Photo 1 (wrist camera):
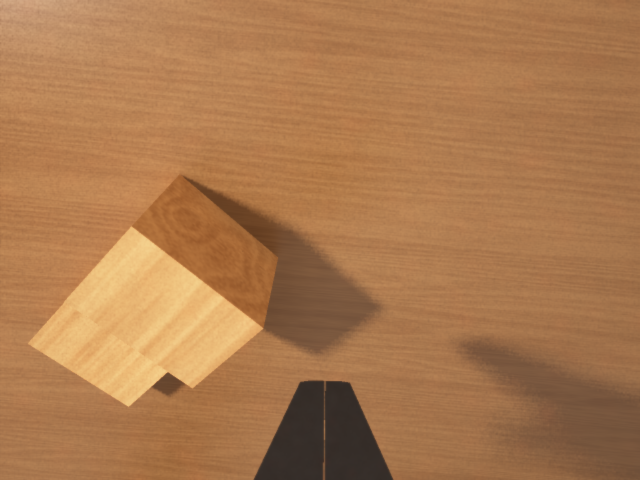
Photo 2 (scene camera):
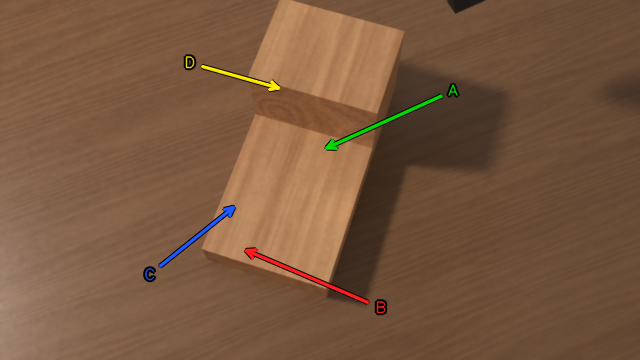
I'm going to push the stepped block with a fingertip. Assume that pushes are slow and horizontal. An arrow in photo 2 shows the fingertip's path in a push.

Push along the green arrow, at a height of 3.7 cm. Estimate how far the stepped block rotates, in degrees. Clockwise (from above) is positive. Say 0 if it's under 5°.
22
